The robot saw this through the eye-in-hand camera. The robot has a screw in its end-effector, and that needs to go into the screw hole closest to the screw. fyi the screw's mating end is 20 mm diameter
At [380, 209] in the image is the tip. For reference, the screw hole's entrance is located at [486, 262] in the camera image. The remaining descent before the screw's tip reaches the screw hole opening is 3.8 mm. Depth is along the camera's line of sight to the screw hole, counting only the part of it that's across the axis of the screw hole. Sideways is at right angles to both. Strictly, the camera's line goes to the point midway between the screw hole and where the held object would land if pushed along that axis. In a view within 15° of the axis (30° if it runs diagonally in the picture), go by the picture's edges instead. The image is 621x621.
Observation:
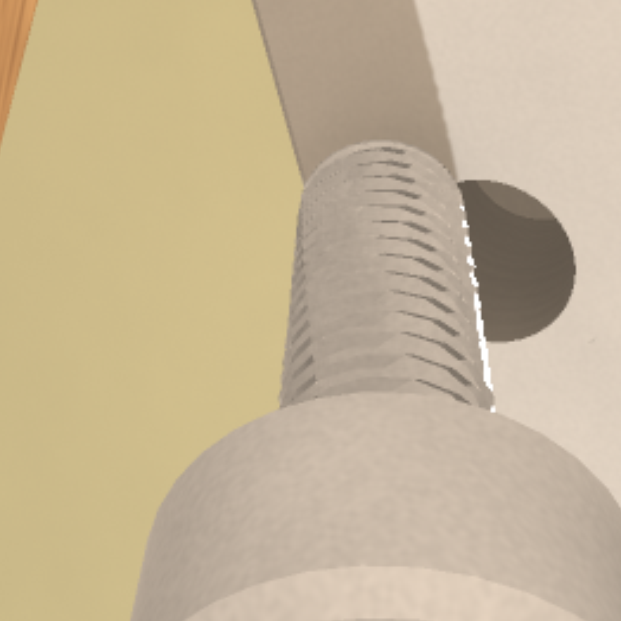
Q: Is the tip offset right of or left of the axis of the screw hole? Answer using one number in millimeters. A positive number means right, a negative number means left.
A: -13.6
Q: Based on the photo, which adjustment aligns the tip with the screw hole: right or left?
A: Right
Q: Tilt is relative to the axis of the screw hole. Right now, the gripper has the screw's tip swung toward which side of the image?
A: Left
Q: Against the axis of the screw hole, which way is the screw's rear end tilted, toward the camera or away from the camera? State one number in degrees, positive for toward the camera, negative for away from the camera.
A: 0
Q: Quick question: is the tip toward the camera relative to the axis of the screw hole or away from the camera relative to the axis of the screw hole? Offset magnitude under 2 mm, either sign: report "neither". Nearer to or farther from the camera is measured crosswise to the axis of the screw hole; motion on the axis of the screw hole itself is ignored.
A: neither
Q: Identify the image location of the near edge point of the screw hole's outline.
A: [528, 193]
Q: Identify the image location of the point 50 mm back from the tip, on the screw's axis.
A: [388, 515]
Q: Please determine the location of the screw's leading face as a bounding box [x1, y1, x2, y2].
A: [304, 142, 457, 274]
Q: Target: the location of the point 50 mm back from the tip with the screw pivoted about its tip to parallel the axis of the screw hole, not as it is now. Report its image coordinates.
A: [225, 423]
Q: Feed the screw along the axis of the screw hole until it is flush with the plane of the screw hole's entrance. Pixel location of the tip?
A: [388, 198]
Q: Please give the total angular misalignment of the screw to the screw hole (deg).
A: 18°
